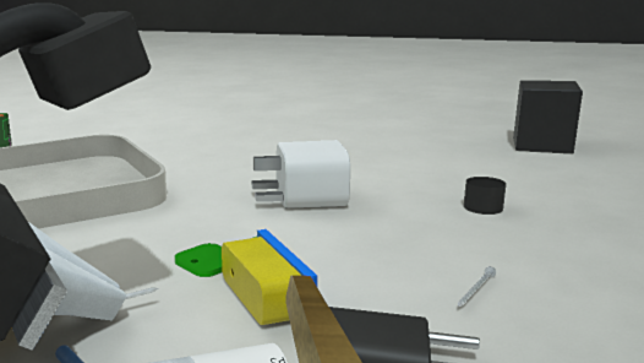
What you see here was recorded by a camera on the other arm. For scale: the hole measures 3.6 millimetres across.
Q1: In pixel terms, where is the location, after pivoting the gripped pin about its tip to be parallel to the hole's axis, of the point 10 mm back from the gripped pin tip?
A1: (136, 292)
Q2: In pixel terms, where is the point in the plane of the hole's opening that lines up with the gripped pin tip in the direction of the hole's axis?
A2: (231, 276)
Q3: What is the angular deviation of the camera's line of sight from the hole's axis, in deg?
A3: 72°
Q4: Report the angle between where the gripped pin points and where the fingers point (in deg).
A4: 37°
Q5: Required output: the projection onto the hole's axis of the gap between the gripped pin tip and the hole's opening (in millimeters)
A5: 33.2 mm
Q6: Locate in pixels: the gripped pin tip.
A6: (159, 288)
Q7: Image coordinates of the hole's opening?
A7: (232, 272)
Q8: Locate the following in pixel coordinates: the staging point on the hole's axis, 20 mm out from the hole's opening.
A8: (188, 279)
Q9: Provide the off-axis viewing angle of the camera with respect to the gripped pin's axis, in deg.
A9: 72°
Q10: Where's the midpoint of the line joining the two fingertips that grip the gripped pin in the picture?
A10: (114, 301)
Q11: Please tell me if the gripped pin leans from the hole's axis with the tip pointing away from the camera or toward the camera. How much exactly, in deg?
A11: Can't tell exactly from this view: probably between 17° toward and 11° away. A closer look or another angle would help.
